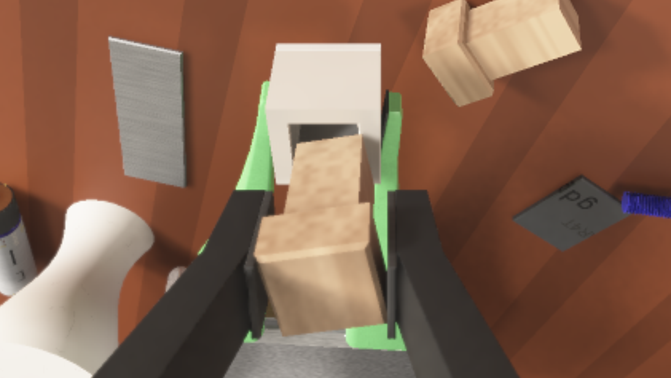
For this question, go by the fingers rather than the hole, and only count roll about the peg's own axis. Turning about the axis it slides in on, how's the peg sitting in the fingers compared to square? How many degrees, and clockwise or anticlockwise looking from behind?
10 degrees anticlockwise
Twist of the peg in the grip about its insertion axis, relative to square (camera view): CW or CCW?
CCW
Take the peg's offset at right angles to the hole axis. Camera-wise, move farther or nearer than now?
Nearer
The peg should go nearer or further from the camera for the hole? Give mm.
Nearer, 3.7 mm.
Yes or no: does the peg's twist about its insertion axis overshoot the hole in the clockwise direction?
No
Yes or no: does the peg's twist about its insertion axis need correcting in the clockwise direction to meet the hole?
Yes
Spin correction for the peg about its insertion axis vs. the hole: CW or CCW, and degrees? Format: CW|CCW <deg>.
CW 10
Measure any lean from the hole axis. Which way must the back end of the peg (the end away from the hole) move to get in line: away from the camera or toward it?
Away from the camera
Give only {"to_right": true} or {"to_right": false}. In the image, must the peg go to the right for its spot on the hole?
{"to_right": false}
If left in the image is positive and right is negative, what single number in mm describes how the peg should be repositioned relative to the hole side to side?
+3.0 mm
